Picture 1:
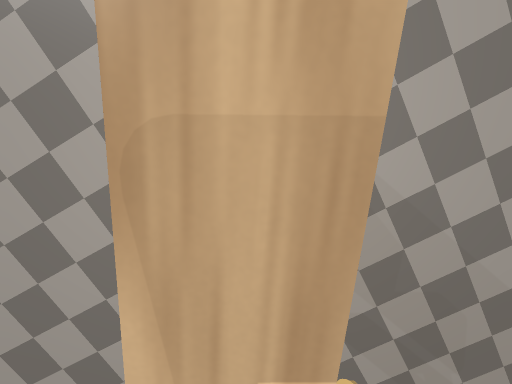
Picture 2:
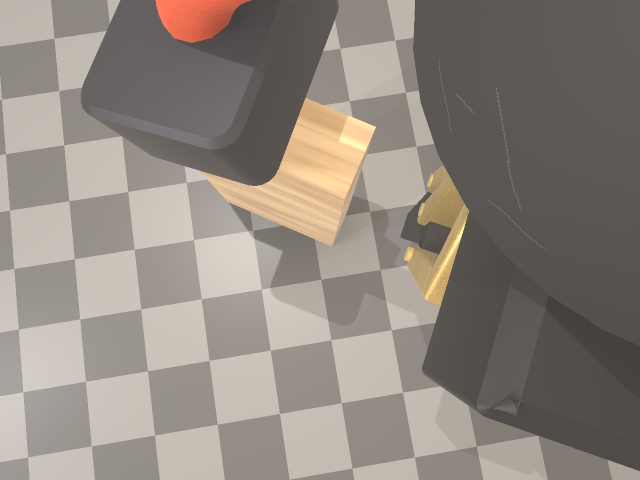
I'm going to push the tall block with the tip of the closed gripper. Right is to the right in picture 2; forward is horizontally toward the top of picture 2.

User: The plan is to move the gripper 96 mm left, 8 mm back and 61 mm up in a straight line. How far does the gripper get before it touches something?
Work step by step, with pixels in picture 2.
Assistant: Path of the gripper's tip: [426, 232] to [155, 228]
Height above the table: 41 mm to 103 mm
After 30 mm, a finger hits the tall block at [371, 136].
Answer: About 30 mm
